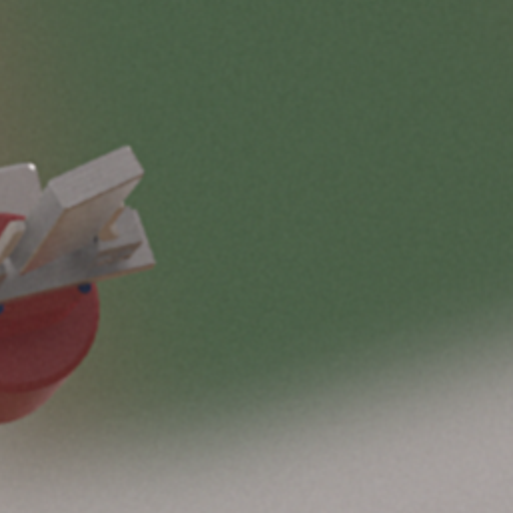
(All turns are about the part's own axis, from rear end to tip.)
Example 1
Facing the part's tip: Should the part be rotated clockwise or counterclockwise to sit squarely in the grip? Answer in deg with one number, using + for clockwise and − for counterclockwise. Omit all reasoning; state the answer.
12

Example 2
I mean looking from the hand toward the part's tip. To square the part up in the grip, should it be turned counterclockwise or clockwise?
Counterclockwise
